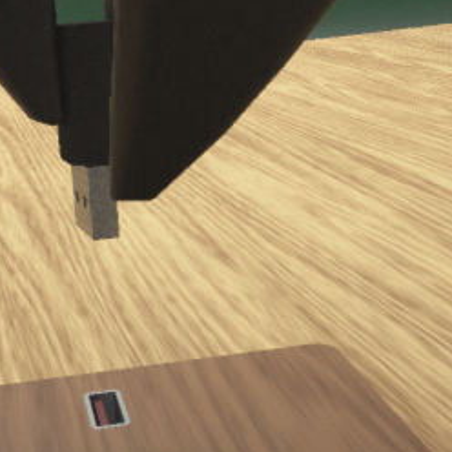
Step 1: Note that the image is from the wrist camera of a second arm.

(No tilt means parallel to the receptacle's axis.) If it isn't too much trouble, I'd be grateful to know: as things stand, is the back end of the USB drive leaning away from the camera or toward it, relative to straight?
Away
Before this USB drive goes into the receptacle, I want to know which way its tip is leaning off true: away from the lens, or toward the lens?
Toward the lens
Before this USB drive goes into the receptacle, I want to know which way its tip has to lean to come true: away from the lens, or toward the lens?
Away from the lens
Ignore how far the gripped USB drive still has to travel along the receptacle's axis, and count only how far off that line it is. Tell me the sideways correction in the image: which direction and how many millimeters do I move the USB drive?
Left, 1.3 mm
